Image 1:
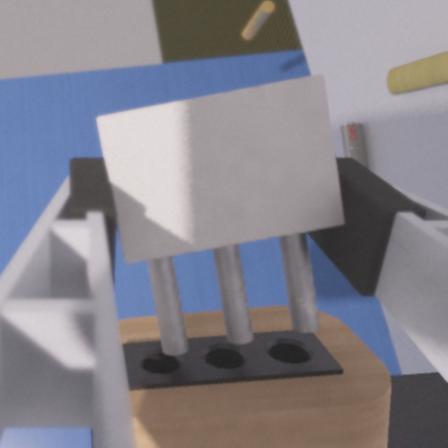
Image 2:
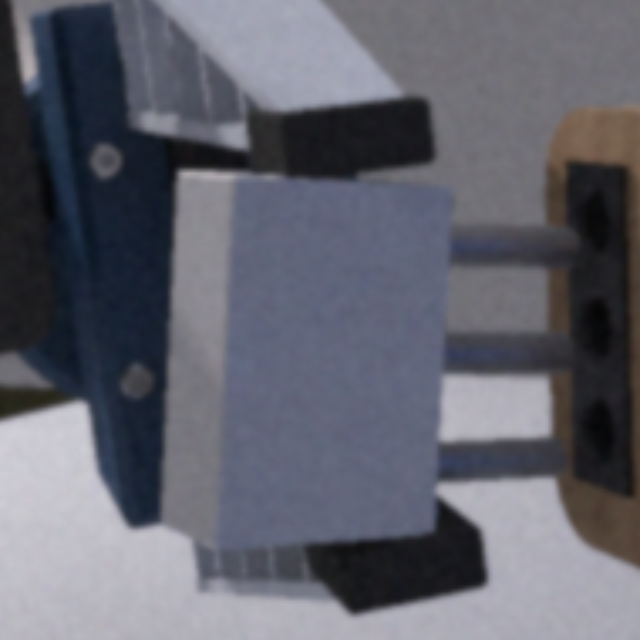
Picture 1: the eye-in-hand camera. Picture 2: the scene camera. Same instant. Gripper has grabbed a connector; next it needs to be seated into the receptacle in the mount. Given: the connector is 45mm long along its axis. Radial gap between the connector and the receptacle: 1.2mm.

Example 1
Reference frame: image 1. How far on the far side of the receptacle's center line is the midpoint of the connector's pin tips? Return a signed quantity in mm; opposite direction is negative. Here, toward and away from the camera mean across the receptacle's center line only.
0

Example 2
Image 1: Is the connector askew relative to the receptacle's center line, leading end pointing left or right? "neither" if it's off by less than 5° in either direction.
right

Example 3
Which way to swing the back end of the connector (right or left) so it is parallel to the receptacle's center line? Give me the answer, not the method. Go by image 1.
right

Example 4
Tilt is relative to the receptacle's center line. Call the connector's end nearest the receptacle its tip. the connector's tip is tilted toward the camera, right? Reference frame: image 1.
yes

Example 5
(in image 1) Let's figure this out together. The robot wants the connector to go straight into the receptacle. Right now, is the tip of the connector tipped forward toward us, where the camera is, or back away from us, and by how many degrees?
Forward toward us, 7 degrees.

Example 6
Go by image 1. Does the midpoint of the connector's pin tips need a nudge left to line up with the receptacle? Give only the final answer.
yes

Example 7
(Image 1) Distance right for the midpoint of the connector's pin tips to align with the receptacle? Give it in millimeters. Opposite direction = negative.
-3
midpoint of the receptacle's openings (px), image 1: (224, 355)
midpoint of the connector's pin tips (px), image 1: (240, 338)
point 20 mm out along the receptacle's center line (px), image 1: (222, 256)
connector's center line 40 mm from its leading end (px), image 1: (205, 123)
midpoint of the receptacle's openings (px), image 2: (595, 327)
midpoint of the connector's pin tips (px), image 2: (561, 352)
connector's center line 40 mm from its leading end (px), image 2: (238, 356)
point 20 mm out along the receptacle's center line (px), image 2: (432, 342)
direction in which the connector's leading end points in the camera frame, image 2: [0.78, 0.02, 0.62]
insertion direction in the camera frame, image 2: [0.87, -0.07, 0.50]
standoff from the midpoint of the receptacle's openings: 4 mm
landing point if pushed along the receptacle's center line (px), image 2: (592, 349)
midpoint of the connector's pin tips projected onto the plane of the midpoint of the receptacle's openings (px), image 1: (240, 357)

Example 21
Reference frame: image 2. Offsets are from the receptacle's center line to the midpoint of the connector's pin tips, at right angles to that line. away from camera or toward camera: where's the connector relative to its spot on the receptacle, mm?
away from camera, 1 mm

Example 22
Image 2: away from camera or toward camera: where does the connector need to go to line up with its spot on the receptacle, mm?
toward camera, 1 mm

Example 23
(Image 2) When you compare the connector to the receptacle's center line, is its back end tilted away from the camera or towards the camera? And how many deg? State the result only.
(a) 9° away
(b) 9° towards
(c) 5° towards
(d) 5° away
b
